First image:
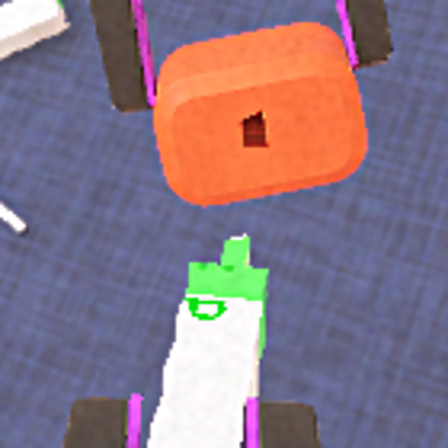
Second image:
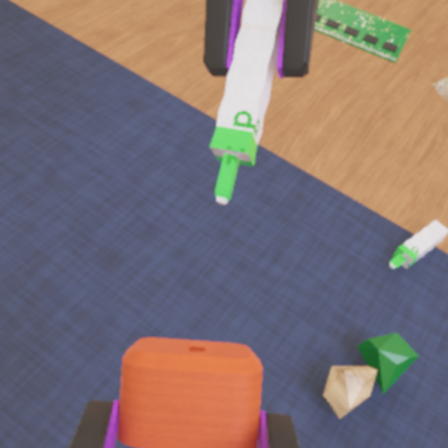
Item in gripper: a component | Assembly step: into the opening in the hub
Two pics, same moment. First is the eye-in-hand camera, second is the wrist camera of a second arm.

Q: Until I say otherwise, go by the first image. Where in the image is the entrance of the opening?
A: (253, 132)
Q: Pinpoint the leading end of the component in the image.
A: (239, 244)
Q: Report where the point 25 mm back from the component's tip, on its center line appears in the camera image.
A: (205, 422)
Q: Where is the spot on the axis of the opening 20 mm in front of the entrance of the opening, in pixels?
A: (259, 196)
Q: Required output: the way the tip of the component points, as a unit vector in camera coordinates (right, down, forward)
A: [0.13, -0.38, 0.92]
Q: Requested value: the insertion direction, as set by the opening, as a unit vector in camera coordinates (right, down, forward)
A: [-0.01, -0.18, 0.98]
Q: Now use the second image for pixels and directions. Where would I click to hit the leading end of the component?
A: (221, 203)
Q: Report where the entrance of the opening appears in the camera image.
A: (197, 348)
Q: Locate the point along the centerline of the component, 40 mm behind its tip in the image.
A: (267, 12)
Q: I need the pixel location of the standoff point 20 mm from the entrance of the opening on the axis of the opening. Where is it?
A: (204, 240)
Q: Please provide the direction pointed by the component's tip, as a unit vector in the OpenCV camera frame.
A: [-0.24, 0.95, -0.19]
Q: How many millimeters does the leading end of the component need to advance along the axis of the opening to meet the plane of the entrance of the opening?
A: 27 mm
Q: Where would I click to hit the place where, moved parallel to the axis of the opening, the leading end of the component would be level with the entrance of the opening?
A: (211, 347)
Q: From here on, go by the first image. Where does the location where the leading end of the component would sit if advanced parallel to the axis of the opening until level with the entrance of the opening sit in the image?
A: (235, 149)
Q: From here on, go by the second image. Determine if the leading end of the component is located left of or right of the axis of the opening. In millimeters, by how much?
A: right, 3 mm
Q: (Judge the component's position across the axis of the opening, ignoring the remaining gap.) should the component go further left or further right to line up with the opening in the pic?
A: further left
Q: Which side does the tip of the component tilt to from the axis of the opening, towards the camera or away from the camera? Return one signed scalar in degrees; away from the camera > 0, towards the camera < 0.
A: -11
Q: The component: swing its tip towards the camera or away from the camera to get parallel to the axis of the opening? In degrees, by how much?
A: away, 11°
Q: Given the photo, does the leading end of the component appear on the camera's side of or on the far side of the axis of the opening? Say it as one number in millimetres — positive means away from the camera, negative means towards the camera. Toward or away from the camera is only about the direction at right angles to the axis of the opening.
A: 2
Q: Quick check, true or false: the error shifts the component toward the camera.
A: False
